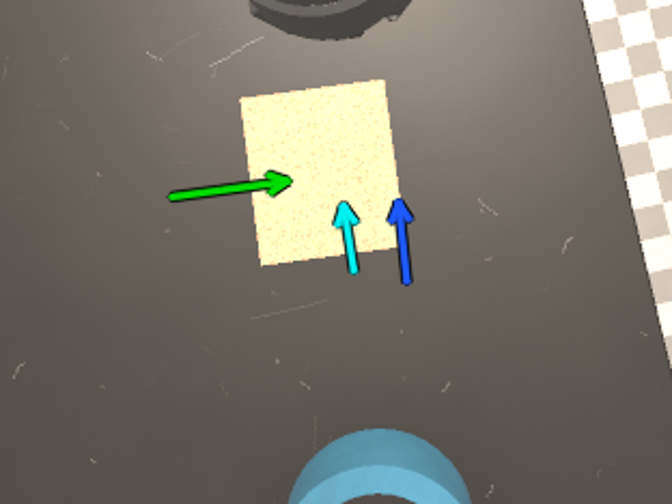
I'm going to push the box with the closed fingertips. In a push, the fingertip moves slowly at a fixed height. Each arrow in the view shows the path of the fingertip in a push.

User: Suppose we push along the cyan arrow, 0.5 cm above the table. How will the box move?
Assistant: It slides along with almost no turn.
